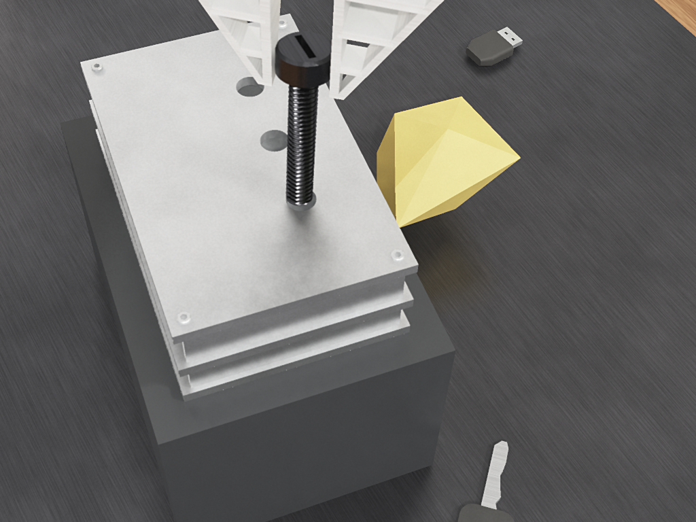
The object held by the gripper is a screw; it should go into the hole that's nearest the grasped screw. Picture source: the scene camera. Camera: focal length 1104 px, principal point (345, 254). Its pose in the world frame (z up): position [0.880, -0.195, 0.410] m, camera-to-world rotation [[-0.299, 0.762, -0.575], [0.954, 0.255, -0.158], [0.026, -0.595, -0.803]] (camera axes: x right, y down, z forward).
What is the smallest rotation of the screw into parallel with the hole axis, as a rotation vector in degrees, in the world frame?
[-1, 9, 0]
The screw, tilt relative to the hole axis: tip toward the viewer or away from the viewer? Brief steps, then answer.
Tip at (299, 197)
50 mm back along its center line: (303, 83)
If it were straight, that would be at (297, 97)
The difference has a component of 16.1 px away from the viewer
At about 2.22 px/mm, that's 16.1 / 2.22 = 7.3 mm
Its upper end leans asin(7.3 / 50) = 8° that way, so its tip points toward the viewer
Final answer: Toward
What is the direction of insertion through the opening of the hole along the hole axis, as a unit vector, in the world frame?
[0.00, 0.00, -1.00]
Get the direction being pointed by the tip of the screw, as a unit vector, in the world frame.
[0.15, 0.01, -0.99]
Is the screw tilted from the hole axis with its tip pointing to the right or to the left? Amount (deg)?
Left, 2 deg
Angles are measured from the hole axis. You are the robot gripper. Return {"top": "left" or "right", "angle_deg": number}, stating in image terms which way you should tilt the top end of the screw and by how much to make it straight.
{"top": "left", "angle_deg": 2}
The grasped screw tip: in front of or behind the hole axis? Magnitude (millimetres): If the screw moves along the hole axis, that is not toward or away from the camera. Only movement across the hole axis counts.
In front, 0.7 mm
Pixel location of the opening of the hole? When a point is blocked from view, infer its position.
(301, 199)
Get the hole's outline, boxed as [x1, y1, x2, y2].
[285, 187, 316, 211]
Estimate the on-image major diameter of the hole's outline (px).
31 px
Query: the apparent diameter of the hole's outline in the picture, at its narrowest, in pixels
24 px
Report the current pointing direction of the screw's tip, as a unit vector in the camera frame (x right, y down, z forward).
[-0.06, 0.71, 0.71]
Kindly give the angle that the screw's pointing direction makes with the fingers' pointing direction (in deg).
9 deg
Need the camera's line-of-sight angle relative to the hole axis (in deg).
39 deg
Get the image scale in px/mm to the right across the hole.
2.8
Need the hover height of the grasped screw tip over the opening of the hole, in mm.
1.7 mm
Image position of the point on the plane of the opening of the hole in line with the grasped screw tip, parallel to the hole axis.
(299, 200)
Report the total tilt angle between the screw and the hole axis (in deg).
9 deg
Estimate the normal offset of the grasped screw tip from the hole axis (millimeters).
1.0 mm
